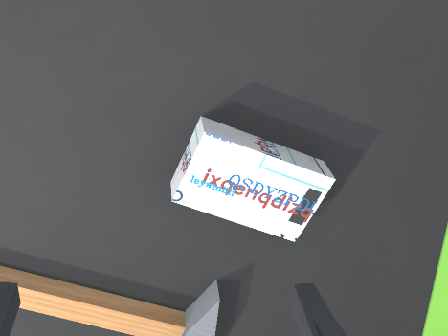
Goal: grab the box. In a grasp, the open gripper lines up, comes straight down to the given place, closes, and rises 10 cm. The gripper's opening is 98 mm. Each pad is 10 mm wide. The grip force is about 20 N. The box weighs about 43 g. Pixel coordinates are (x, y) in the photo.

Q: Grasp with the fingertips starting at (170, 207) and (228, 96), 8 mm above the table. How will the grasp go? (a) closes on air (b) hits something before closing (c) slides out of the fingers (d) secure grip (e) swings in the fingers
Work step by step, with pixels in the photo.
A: Way in: clear.
The fingers overlap it by 21 mm from their tips.
Width at the pads: 57 mm
Once gripped, the pads press on it head-on.
Weight: about 43 g
Center of mass: (249, 180), 42 mm horizontally from the middle of where it's gripped
The pads can hold that.
Answer: d
